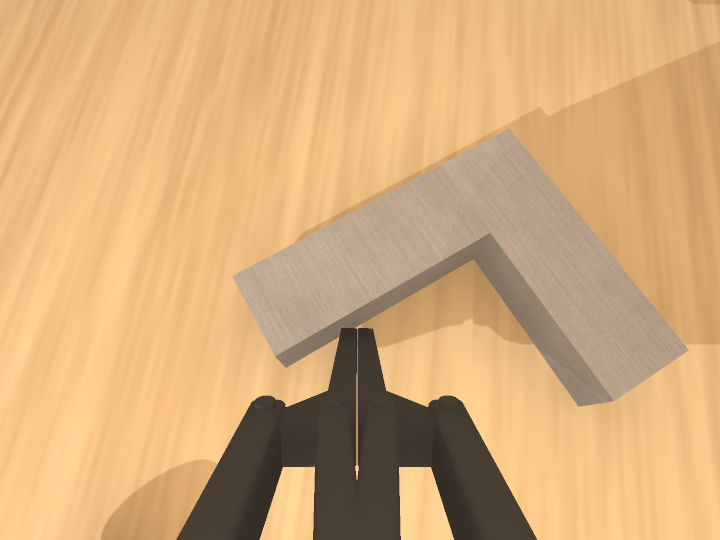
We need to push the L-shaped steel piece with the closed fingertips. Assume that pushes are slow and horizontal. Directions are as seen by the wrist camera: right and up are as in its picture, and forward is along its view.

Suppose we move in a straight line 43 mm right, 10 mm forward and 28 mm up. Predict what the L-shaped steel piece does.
It slides along with almost no turn.

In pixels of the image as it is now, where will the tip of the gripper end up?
(481, 257)

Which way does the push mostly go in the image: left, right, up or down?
right

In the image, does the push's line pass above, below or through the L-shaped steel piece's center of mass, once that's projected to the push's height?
Through it
